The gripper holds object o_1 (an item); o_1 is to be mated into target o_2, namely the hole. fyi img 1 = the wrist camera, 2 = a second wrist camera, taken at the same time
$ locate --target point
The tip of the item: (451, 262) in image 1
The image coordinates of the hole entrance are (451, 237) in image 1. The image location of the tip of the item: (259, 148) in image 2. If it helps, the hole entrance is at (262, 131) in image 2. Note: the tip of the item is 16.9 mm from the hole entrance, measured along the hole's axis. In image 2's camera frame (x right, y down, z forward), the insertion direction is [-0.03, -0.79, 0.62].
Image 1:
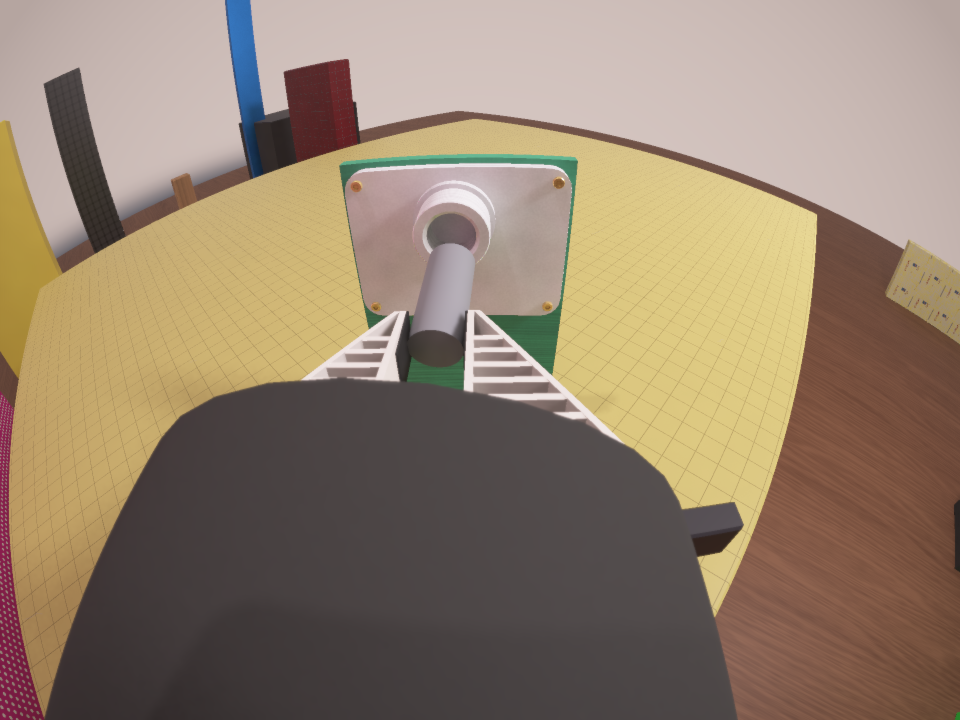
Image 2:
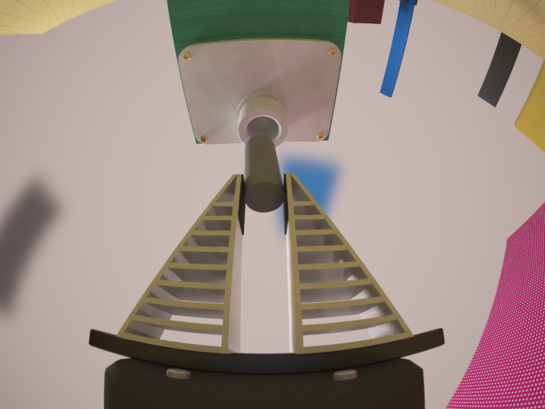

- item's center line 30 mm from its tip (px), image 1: (438, 329)
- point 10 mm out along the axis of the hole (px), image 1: (448, 250)
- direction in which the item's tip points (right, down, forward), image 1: [0.07, -0.77, 0.63]
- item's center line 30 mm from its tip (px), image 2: (263, 186)
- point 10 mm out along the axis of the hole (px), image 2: (262, 141)
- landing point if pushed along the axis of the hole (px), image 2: (260, 129)
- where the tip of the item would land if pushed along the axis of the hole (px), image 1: (455, 240)
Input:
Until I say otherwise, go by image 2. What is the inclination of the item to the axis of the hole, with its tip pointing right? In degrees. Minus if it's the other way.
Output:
-3
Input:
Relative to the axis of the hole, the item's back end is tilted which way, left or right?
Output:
right
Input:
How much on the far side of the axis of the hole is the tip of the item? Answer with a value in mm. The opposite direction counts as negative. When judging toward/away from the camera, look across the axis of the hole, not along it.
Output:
-1
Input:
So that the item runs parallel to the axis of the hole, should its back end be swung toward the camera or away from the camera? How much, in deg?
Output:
away, 9 deg
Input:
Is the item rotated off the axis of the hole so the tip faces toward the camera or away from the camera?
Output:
away
